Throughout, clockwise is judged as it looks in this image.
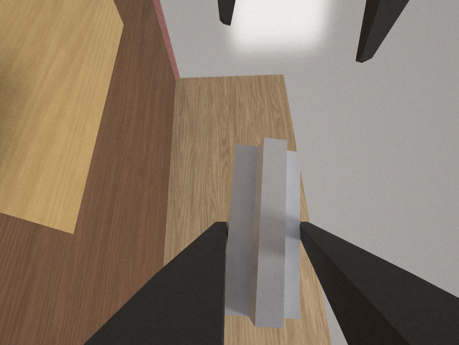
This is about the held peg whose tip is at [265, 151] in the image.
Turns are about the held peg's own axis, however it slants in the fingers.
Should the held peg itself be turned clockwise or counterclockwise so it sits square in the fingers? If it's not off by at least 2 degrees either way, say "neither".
Counterclockwise
